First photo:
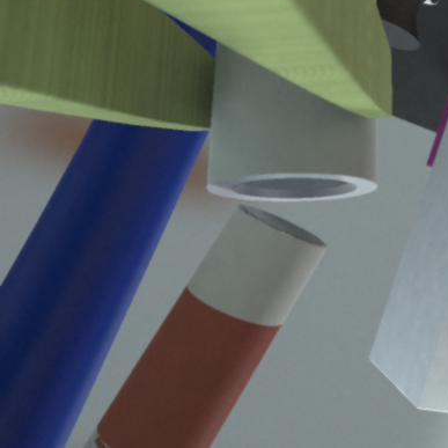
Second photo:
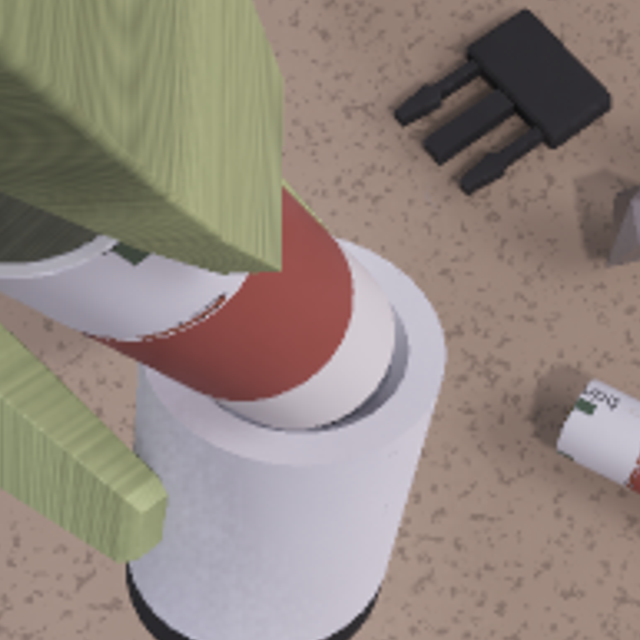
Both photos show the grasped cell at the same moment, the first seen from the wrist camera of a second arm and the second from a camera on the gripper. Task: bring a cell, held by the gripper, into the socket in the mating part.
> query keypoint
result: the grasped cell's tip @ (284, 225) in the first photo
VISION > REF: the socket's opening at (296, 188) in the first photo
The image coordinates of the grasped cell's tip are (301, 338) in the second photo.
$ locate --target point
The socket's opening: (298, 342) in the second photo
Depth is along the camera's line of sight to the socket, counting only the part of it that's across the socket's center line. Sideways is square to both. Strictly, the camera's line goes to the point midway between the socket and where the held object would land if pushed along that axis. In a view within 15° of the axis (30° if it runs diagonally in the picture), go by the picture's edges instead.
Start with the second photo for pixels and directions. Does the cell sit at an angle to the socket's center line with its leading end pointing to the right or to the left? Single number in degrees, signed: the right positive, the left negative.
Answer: 17.4

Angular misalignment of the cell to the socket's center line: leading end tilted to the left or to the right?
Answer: Right

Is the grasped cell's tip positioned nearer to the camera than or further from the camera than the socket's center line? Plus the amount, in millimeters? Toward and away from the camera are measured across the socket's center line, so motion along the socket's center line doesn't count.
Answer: Nearer, 4.8 mm

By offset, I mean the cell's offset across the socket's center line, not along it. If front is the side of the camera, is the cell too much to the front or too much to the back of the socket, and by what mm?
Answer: Too much to the front, 4.8 mm.

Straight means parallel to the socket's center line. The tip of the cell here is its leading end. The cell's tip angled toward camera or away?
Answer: away

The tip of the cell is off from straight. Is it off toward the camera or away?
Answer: away
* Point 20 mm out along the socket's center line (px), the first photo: (294, 281)
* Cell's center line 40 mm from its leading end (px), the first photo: (178, 397)
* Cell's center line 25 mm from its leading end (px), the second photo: (229, 286)
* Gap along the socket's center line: 7.4 mm
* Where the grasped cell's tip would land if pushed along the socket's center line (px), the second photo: (294, 375)
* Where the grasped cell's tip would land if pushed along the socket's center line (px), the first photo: (286, 192)

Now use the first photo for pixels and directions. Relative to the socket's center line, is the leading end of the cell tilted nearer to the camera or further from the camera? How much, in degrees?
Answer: Nearer, 14.6°

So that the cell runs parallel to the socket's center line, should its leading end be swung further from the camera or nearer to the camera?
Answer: Further
